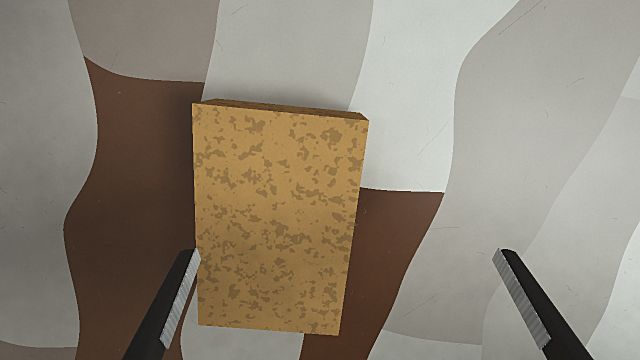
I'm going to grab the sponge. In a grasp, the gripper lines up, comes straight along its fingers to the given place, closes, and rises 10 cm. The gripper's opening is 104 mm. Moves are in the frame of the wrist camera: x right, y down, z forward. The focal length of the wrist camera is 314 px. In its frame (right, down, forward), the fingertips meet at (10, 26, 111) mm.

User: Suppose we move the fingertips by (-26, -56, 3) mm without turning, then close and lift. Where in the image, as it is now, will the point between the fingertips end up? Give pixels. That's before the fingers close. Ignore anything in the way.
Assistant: (273, 95)

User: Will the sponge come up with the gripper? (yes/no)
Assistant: no

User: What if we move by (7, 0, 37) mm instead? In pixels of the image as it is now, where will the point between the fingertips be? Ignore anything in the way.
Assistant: (356, 235)

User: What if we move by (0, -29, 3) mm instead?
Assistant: (346, 170)

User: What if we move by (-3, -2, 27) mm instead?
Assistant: (334, 234)
